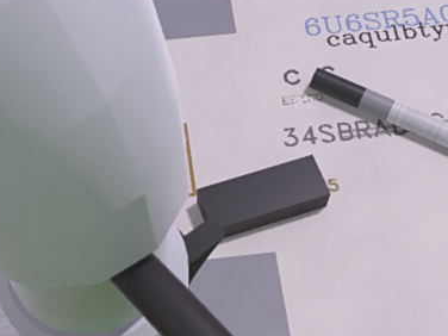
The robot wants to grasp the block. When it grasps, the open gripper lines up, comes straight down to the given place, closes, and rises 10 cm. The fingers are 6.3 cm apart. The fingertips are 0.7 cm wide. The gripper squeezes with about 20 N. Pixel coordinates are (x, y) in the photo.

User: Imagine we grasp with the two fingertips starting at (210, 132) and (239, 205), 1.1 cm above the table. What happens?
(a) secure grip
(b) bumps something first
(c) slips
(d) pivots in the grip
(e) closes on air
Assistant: b
